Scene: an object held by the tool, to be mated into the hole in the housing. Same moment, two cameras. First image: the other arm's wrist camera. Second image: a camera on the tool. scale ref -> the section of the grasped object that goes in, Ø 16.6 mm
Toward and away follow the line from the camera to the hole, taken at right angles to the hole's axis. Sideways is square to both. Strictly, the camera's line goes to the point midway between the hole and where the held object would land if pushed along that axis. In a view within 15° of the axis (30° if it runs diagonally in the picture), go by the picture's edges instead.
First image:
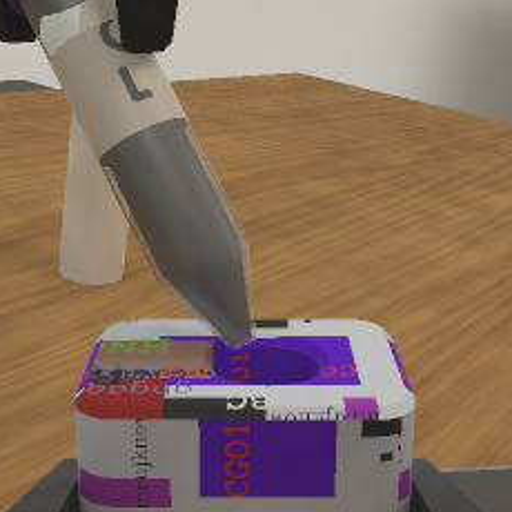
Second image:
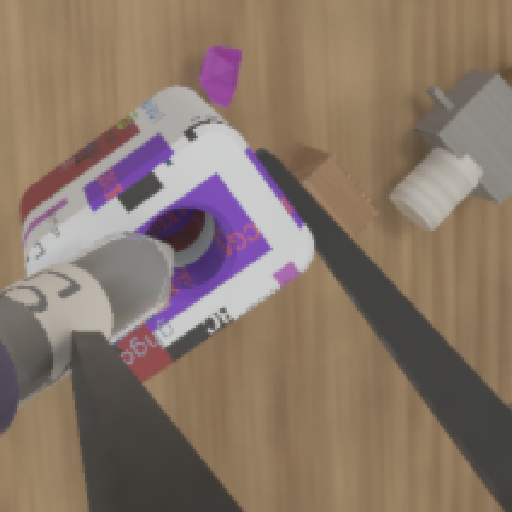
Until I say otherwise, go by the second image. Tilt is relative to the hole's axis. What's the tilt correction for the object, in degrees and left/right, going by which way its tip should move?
30° left
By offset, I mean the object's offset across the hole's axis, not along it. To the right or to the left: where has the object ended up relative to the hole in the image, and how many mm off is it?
To the left, 4 mm
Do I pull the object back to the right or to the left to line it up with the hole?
right
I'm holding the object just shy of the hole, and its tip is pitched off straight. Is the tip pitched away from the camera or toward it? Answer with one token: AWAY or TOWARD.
AWAY
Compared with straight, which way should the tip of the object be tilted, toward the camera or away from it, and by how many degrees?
Toward the camera, 19°
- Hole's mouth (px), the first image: (266, 358)
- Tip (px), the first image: (244, 344)
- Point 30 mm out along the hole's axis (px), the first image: (267, 177)
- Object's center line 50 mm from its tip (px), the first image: (112, 79)
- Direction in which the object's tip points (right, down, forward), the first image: [0.45, 0.89, -0.10]
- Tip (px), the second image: (164, 253)
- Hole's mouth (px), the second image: (186, 250)
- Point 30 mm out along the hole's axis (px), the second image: (219, 308)
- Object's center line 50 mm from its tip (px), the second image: (30, 335)
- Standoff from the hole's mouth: 1 mm
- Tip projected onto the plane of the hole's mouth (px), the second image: (163, 251)
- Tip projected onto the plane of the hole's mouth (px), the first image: (244, 352)
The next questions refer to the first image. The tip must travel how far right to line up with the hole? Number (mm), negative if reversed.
4
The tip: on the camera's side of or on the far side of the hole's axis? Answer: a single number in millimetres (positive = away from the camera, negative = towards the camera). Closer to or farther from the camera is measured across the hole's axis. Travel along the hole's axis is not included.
3
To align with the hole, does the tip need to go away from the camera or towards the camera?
Towards
